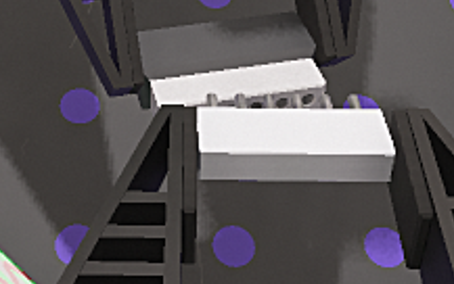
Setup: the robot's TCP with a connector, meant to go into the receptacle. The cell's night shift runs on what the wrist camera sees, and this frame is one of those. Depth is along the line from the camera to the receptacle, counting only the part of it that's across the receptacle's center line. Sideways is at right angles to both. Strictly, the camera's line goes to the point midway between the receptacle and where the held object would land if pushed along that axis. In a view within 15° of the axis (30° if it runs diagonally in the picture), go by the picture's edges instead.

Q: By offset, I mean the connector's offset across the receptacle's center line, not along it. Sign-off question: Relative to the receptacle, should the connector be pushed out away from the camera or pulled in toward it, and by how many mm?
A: Out away from the camera, 4 mm
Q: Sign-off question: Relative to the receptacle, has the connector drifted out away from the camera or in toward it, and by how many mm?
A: In toward the camera, 4 mm
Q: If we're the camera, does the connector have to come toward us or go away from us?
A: away from us
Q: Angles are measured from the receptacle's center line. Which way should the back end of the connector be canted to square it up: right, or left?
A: It should be canted right.
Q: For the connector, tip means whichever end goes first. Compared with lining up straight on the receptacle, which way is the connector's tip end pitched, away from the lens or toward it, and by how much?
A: Away from the lens, 9°
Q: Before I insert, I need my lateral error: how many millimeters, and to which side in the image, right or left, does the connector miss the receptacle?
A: 7 mm, right
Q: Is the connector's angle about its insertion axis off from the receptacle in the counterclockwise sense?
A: No.
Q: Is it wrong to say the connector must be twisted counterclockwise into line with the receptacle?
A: No
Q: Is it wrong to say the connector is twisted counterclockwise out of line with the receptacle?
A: Yes
